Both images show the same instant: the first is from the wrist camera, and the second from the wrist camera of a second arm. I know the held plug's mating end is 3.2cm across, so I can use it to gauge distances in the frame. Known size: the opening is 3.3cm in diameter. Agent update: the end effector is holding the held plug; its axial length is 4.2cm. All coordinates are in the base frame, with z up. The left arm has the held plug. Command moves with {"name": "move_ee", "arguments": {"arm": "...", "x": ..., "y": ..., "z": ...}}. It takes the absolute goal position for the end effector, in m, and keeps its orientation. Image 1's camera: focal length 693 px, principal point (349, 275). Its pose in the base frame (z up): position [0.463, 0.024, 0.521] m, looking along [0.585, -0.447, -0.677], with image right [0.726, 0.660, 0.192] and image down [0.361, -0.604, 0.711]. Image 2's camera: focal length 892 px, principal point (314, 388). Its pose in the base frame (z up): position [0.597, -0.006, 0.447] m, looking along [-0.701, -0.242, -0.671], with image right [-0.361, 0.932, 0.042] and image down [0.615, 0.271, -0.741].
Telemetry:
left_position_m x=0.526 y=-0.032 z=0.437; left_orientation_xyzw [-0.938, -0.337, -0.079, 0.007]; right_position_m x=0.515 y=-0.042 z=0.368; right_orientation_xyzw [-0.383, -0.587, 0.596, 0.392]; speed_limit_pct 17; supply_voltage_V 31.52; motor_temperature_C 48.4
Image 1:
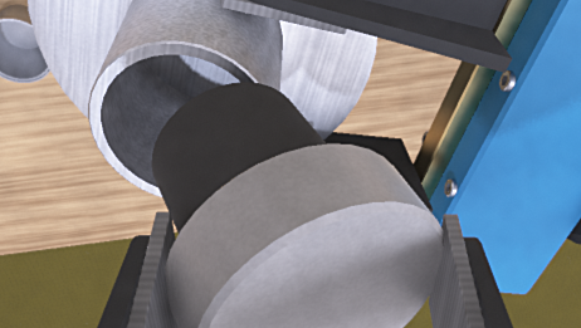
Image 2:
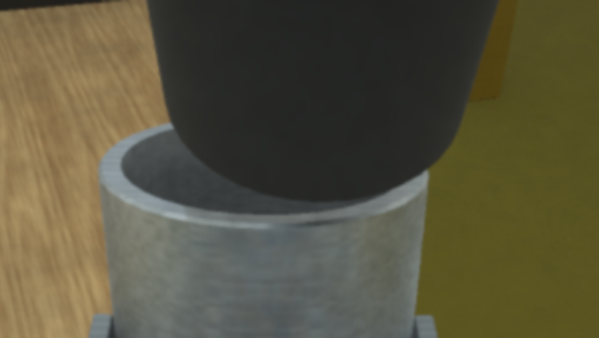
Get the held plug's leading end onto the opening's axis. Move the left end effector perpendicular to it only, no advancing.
{"name": "move_ee", "arguments": {"arm": "left", "x": 0.520, "y": -0.040, "z": 0.436}}
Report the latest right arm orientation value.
[-0.383, -0.587, 0.596, 0.392]
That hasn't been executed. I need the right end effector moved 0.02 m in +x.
{"name": "move_ee", "arguments": {"arm": "right", "x": 0.535, "y": -0.042, "z": 0.368}}
